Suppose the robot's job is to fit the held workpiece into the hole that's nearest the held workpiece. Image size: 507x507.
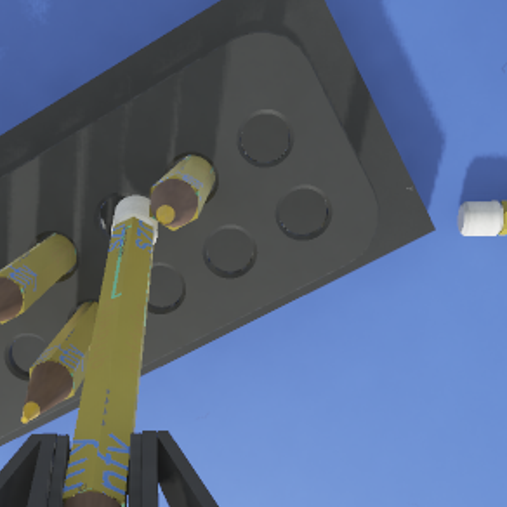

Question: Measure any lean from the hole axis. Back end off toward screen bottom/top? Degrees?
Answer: Toward screen bottom, 20°
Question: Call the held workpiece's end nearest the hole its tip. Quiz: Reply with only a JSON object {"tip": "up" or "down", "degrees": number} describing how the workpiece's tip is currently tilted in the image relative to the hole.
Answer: {"tip": "up", "degrees": 20}
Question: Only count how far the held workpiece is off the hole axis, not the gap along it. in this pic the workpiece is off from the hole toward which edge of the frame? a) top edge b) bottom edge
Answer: a
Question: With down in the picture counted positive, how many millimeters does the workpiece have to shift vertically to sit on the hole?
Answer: 2 mm
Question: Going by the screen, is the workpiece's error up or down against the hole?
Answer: The error is up on the screen.
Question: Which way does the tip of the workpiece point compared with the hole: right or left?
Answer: Left
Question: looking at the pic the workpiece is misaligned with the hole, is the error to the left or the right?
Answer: to the right
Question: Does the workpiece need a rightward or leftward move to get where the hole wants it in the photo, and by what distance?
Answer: Leftward, 4 mm
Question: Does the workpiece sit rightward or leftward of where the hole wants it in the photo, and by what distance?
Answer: Rightward, 4 mm
